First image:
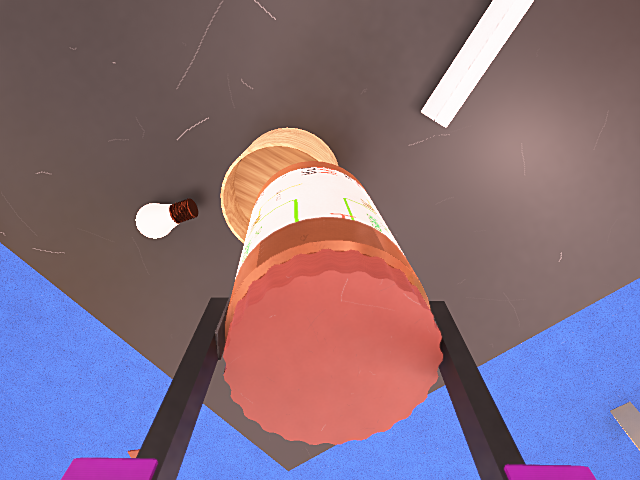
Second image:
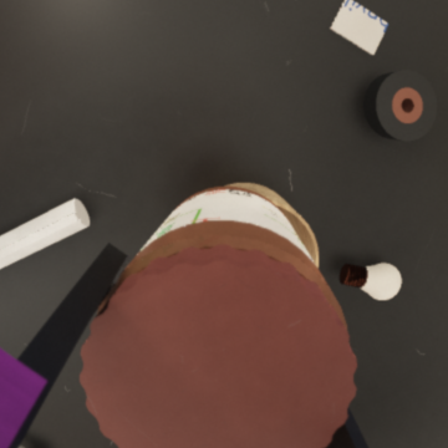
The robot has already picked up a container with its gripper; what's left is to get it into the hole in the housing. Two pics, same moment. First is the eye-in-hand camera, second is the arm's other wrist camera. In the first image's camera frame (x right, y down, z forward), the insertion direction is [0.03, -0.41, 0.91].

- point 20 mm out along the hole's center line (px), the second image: x=259, y=279
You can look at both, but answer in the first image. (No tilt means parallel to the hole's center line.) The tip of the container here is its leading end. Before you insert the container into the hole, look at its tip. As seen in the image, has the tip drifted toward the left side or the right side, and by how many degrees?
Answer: The left side, 5.6 degrees
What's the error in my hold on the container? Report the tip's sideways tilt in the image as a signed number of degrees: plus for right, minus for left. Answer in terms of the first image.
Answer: -5.6°
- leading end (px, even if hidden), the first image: x=312, y=218
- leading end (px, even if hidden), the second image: x=227, y=253
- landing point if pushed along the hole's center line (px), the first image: x=314, y=207
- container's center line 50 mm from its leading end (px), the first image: x=319, y=262
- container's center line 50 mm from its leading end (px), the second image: x=224, y=292
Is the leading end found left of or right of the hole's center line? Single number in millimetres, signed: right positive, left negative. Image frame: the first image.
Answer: 18.5
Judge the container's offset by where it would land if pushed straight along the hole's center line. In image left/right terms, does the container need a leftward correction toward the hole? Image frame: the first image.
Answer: Yes
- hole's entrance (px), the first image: x=280, y=203
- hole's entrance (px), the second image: x=253, y=264
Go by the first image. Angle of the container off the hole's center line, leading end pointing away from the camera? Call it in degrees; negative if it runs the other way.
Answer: 2.1
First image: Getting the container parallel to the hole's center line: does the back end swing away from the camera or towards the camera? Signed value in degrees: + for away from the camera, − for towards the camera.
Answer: 2.1
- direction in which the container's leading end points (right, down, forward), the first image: [-0.07, -0.40, 0.91]
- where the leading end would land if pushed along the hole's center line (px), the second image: x=225, y=242
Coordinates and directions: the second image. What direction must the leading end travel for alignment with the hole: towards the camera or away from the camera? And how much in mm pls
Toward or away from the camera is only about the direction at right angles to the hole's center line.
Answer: away, 15.9 mm
